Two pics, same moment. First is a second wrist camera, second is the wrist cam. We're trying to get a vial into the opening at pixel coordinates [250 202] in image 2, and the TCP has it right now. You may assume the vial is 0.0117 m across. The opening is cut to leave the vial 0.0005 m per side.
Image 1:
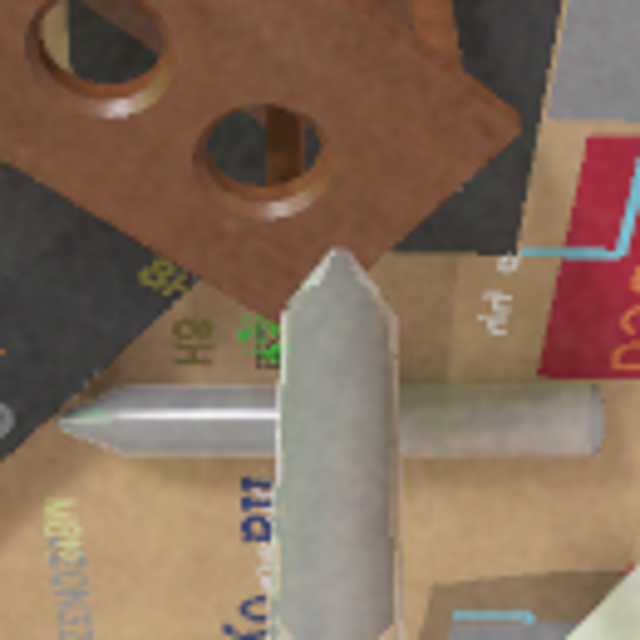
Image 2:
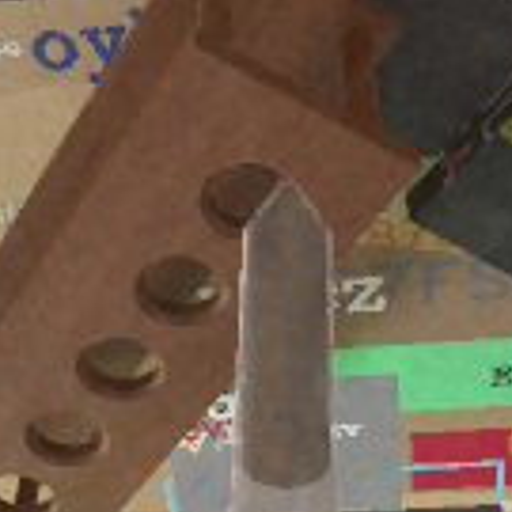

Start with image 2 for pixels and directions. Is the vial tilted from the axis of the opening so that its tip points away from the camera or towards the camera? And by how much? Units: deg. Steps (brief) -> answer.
Tip at (288, 187)
50 mm back along its center line: (285, 478)
If it were straight, that would be at (289, 467)
The difference has a component of 11.6 px away from the camera
At about 5.87 px/mm, that's 11.6 / 5.87 = 2.0 mm
Its rear end leans asin(2.0 / 50) = 2° that way, so its tip points towards the camera
So: 2° towards
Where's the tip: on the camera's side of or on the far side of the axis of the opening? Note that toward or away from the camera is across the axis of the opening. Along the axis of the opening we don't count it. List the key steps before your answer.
Image 2: tip at (288, 187), opening at (250, 202)
Image 1: tip at (340, 258), opening at (263, 162)
Let g be the gap along the axis, d the offset away from image 2's camera, and s the offset to the right in image 2
s ≈ 5.4 mm
In image 2 it looks -2.3 mm out along the axis: 0.61 g + 0.79 d - 0.02 s = -2.3
In image 1 it looks 8.1 mm across the axis (right is positive): -0.99 d - 0.13 s = 8.1
Solving: g = 7.9 mm, d = -8.9 mm
So: Camera's side
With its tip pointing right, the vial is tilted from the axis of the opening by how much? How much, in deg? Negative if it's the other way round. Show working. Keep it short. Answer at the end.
Tip at (288, 187)
50 mm back along its center line: (285, 478)
If it were straight, that would be at (289, 467)
The difference has a component of 3.7 px left
At about 9.16 px/mm, that's 3.7 / 9.16 = 0.4 mm
Its rear end leans asin(0.4 / 50) = 0° that way
So: 0
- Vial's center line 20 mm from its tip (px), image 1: (338, 389)
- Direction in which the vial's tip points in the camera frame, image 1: [0.00, -0.72, 0.69]
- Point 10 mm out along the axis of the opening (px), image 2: (248, 246)
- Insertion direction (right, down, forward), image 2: [0.00, -0.69, 0.72]
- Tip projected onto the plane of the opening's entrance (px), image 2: (288, 153)
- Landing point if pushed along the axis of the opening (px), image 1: (337, 211)
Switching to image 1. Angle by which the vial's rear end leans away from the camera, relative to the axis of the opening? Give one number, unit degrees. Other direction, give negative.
-1
